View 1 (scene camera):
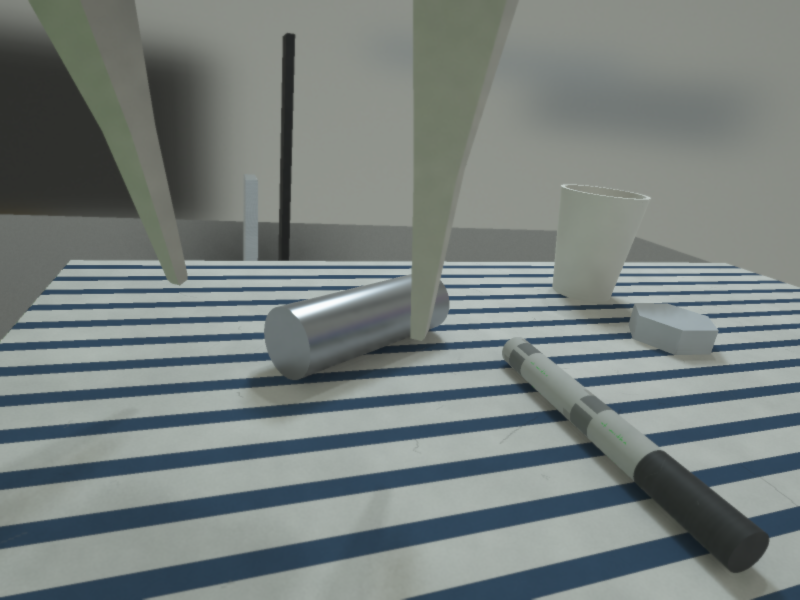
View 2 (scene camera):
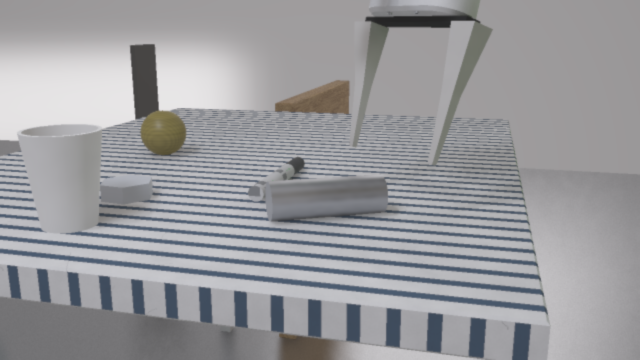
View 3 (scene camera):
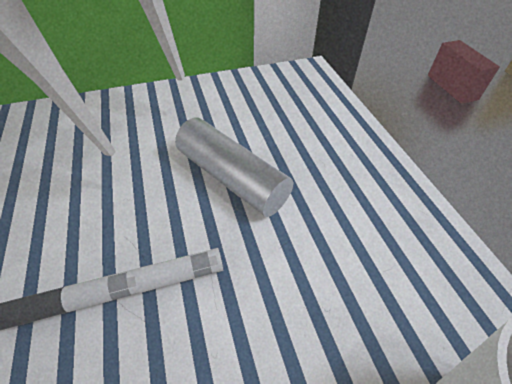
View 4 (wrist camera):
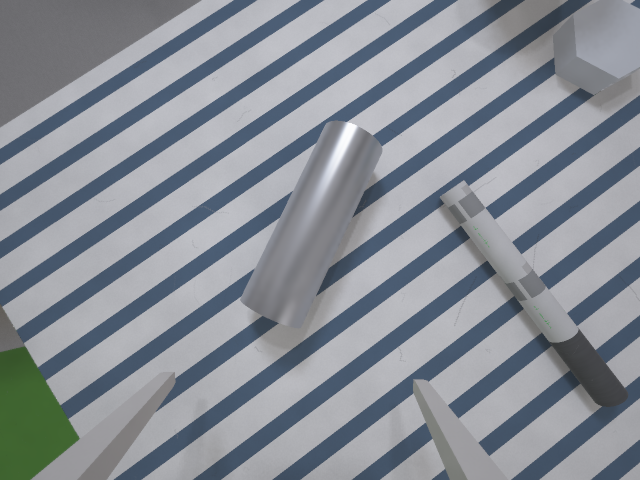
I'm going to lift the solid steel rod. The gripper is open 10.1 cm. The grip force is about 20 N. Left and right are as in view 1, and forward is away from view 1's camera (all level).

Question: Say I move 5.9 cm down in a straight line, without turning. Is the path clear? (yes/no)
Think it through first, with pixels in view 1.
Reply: Path of the gripper's tip: (290, 306) to (287, 433)
Height above the table: 4.8 cm to -1.1 cm
After 4.7 cm, a finger hits the table at (407, 449).
Answer: no
